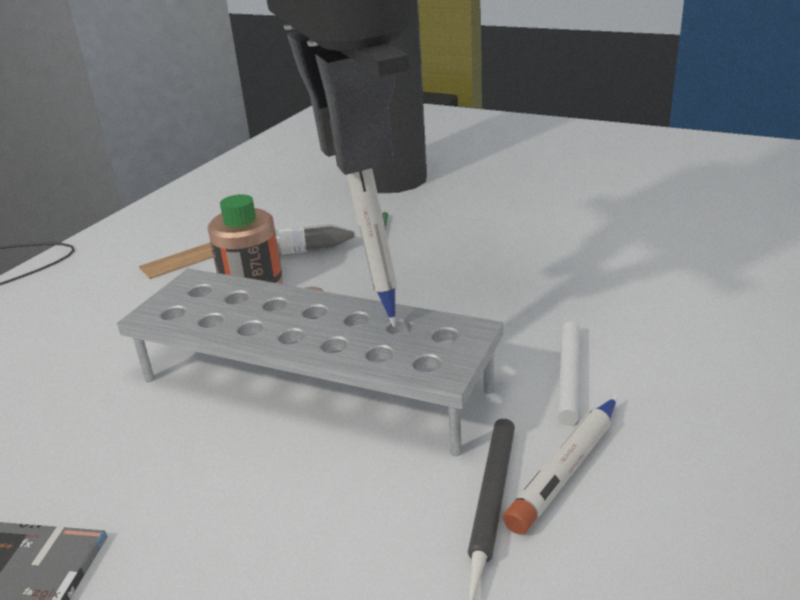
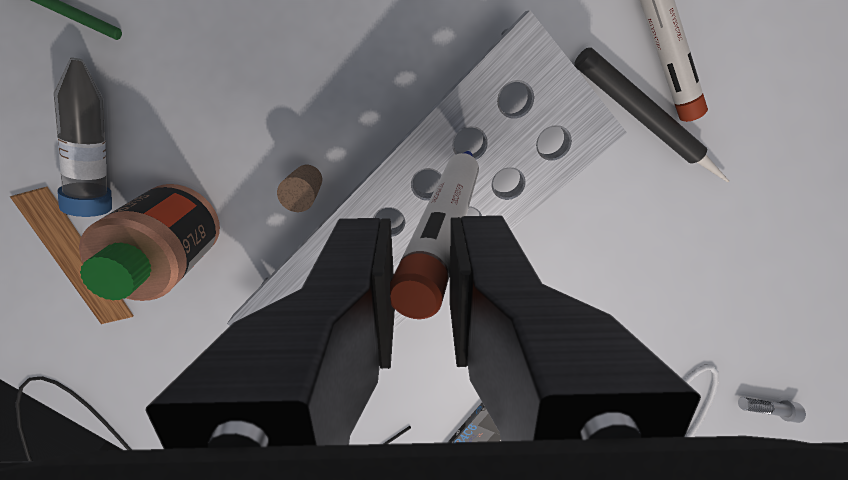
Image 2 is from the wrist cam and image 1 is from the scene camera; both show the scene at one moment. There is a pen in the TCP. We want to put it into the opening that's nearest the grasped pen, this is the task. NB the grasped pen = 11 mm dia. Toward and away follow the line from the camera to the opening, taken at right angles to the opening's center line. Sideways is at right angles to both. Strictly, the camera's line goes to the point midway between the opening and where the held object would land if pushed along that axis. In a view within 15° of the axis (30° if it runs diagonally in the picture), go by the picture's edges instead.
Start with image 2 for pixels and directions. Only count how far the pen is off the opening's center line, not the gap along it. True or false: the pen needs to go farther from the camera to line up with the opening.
False
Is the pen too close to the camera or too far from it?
Too far
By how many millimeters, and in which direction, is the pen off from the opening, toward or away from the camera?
2.2 mm away from the camera
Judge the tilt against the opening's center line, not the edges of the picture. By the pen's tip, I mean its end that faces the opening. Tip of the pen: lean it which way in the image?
Left
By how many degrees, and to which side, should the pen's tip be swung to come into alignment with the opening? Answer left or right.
13 degrees, left
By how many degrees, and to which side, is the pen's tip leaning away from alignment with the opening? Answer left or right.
13 degrees, right
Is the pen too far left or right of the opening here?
left
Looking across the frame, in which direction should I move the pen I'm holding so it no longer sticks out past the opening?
To the right.
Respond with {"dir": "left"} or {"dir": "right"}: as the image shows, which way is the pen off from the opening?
{"dir": "left"}
